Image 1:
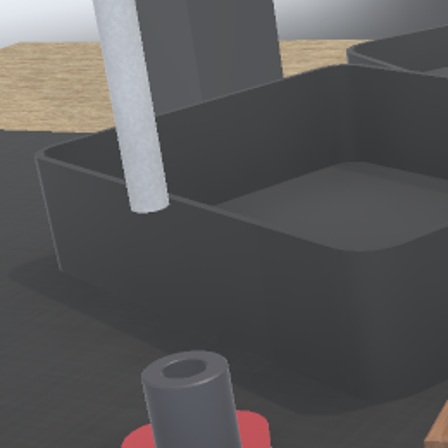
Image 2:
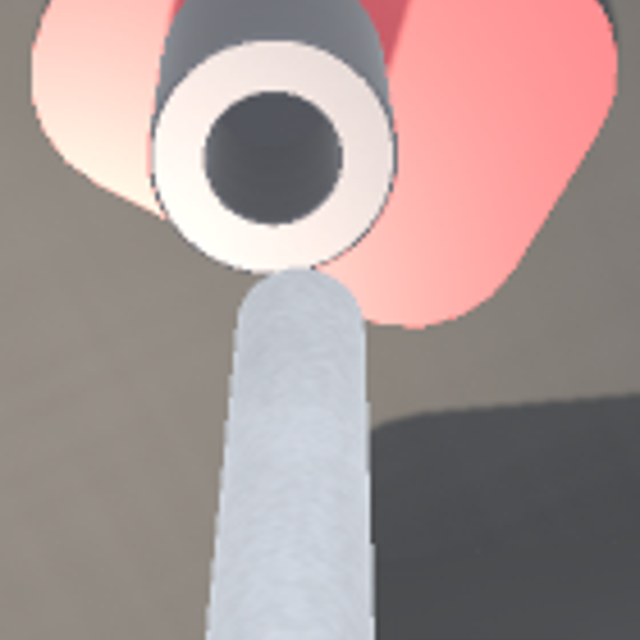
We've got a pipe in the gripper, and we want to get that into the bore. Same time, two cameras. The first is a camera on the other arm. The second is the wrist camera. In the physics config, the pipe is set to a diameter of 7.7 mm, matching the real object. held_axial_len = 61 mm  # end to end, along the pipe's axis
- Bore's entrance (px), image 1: (184, 368)
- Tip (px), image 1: (150, 206)
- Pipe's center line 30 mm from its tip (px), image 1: (123, 53)
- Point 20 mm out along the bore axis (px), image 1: (167, 278)
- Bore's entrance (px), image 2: (272, 158)
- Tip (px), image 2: (300, 327)
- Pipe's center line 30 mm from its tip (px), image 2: (293, 543)
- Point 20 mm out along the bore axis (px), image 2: (273, 248)
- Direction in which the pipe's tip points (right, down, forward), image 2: [0.03, -0.42, 0.91]
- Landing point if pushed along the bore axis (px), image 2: (294, 156)
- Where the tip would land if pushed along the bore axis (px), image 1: (180, 366)
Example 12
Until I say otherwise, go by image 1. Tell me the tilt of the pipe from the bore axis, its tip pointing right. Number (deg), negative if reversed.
0
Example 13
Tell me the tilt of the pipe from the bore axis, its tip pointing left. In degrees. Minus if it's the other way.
0
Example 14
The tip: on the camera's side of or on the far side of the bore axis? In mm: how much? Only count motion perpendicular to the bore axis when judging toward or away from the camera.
Far side, 1.4 mm
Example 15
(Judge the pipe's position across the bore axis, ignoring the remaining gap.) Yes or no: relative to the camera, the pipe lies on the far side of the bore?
Yes
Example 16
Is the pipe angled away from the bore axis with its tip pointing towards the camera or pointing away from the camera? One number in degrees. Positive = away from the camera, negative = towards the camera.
1
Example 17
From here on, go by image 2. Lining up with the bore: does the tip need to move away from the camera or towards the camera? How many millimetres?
Away, 0.1 mm
